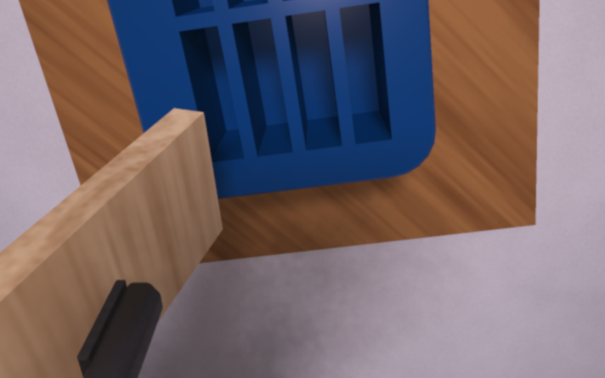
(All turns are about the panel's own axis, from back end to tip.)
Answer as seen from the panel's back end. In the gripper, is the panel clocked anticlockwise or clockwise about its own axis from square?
Anticlockwise
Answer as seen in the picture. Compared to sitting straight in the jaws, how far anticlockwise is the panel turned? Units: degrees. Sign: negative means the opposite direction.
+2
